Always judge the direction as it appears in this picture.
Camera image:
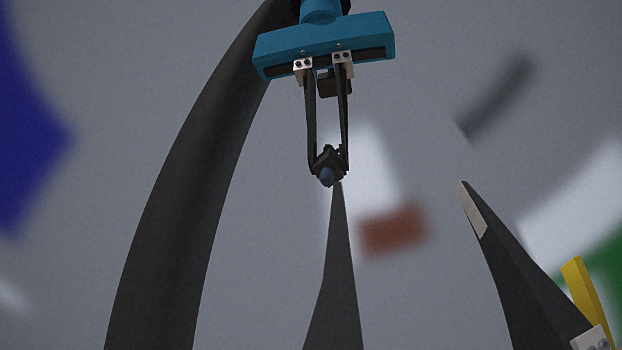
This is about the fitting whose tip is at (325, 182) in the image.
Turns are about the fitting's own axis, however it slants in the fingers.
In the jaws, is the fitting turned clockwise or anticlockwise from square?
Anticlockwise
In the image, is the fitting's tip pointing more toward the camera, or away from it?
Toward
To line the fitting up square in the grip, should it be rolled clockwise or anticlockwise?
Clockwise
